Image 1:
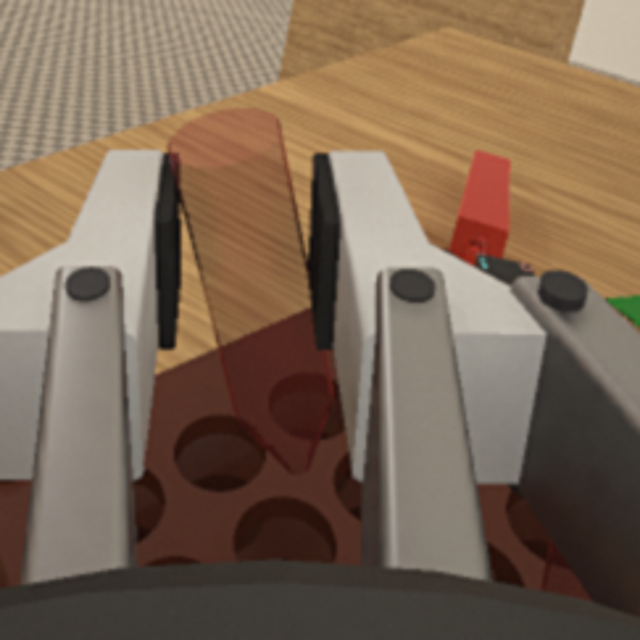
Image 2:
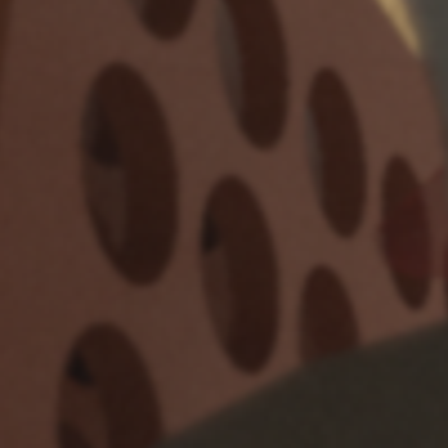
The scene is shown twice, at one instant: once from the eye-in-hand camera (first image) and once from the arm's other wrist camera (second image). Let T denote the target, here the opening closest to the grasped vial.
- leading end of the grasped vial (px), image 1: (298, 464)

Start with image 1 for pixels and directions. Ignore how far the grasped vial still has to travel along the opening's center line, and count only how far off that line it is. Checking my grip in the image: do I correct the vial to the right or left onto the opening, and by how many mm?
Left, 1.6 mm

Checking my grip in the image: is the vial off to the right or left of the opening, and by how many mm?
Right, 1.6 mm
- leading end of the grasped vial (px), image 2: (386, 247)
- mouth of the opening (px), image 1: (284, 542)
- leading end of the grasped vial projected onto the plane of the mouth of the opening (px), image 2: (264, 260)

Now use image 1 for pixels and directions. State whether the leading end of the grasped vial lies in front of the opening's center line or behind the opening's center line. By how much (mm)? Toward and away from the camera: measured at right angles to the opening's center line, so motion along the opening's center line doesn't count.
4.7 mm behind

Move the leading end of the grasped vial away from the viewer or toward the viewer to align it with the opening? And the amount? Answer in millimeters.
4.7 mm toward

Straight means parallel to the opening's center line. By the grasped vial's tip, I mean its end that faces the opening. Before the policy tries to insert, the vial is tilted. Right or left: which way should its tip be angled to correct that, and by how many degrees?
Left, 11 degrees

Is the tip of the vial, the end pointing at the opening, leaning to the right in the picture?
Yes
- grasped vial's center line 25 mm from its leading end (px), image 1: (268, 334)
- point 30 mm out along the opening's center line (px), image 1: (290, 386)
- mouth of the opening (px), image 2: (242, 274)
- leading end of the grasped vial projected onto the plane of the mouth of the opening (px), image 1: (296, 514)
